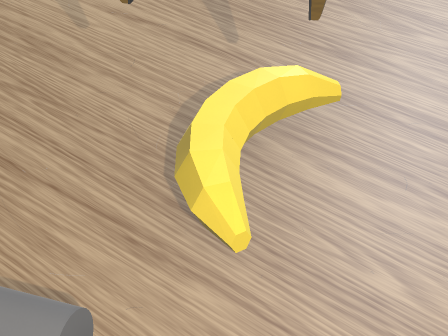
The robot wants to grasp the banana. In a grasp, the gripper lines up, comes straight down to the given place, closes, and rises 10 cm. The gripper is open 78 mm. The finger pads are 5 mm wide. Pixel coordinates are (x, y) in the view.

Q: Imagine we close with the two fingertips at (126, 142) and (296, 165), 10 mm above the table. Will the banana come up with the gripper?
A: Yes
